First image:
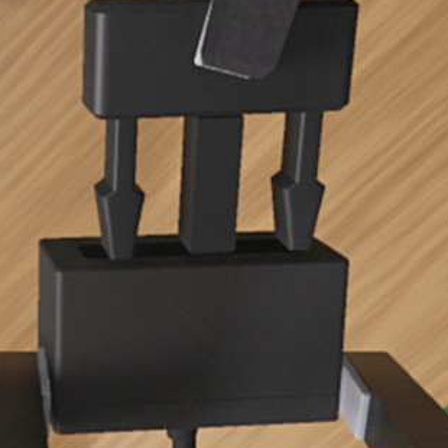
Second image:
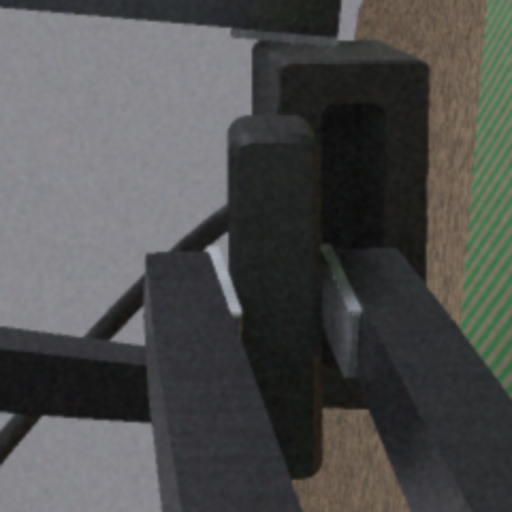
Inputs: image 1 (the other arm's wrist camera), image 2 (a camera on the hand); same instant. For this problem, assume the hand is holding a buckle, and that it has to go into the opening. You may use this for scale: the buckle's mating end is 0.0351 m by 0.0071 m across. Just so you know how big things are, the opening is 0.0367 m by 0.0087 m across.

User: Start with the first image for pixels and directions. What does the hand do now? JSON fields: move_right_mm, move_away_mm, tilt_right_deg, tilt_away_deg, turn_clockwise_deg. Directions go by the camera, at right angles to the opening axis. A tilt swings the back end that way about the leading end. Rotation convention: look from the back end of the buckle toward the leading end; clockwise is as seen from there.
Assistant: {"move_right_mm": -2.7, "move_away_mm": 12.0, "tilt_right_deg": -1, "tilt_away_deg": 6, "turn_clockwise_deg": 1}
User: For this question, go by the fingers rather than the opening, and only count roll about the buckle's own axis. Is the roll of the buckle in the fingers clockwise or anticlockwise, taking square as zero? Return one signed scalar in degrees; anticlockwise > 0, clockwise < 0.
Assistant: 1
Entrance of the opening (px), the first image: (188, 248)
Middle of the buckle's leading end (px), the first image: (205, 246)
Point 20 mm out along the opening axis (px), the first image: (192, 130)
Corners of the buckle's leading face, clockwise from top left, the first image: (101, 242), (294, 233), (312, 249), (111, 259)
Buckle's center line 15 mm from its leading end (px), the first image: (211, 153)
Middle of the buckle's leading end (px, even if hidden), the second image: (265, 236)
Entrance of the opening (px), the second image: (352, 236)
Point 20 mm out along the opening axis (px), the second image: (383, 272)
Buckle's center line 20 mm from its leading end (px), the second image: (270, 271)
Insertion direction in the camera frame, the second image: [0.04, -0.09, 1.00]
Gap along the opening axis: 4 mm
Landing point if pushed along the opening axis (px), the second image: (261, 230)
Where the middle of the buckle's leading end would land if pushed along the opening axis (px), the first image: (204, 269)
